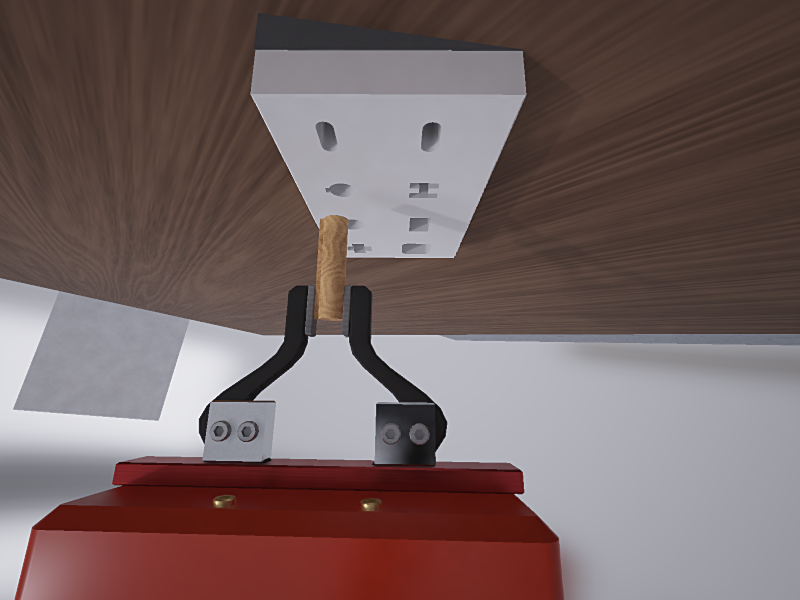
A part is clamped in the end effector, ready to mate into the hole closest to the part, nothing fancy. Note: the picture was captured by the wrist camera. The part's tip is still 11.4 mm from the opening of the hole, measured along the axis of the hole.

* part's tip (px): (336, 219)
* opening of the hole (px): (342, 190)
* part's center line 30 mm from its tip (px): (331, 308)
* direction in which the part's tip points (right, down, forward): [0.02, -0.99, 0.17]
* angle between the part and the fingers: 6°
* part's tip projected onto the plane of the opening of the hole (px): (337, 188)
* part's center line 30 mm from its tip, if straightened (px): (332, 307)
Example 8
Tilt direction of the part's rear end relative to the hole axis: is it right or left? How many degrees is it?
0°
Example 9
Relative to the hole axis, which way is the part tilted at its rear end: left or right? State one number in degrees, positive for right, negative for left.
0
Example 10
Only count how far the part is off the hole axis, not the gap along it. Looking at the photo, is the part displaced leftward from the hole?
Yes
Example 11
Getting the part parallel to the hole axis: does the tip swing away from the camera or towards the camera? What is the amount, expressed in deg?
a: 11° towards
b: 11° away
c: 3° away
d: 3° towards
c
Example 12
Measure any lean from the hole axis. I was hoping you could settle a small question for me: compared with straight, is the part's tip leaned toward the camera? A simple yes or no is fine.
Yes
